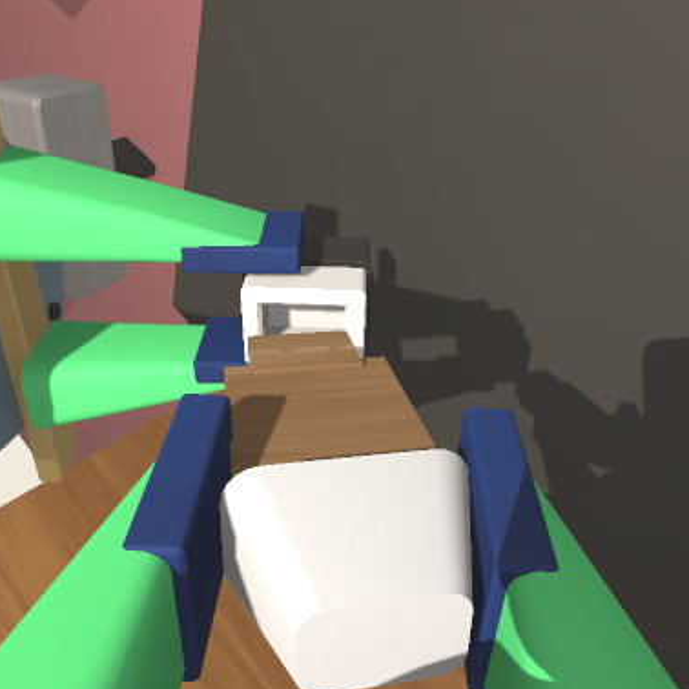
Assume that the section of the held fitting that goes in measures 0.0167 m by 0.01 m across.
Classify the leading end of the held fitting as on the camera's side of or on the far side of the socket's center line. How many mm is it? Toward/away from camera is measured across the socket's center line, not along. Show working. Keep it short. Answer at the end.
Leading end at (297, 358), socket at (303, 329)
Gap along the axis ≈ 24.1 mm
Pushed straight in, it lands at (308, 291)
Its miss has a component of 38.2 px towards the camera
Scale that way ≈ 4.2 px/mm
Offset = 38.2 / 4.2 = 9.1 mm
So: Camera's side, 9.1 mm
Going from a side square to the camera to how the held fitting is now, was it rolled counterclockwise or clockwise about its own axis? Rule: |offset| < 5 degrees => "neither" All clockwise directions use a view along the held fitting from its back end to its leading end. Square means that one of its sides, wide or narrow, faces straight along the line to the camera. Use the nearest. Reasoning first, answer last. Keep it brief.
Across its leading end, its midline runs from (250, 361) to (342, 355)
Square to the camera, that would run from (252, 372) to (341, 345)
So it's rolled about 15° clockwise
So: Clockwise
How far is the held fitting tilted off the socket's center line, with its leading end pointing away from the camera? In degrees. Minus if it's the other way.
10
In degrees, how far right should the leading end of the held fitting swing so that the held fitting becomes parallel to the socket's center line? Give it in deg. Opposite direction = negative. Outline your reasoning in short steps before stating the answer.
Leading end at (297, 358)
50 mm back along its center line: (361, 568)
If it were straight, that would be at (253, 620)
The difference has a component of 96.3 px right
At about 9.46 px/mm, that's 96.3 / 9.46 = 10.2 mm
Its back end leans asin(10.2 / 50) = 12° that way, so its leading end points left
So: 12
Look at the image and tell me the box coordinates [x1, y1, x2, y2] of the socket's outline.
[261, 306, 345, 352]
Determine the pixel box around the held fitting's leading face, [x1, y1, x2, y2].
[249, 330, 343, 386]
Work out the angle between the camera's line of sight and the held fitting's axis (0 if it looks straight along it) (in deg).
27 degrees
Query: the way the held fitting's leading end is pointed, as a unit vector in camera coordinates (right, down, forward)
[-0.20, -0.38, 0.90]
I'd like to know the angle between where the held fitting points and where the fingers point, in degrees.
15 degrees
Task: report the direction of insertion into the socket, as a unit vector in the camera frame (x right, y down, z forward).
[0.03, -0.51, 0.86]
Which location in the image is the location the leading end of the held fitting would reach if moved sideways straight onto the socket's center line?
(292, 400)
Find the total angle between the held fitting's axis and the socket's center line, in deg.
15 degrees
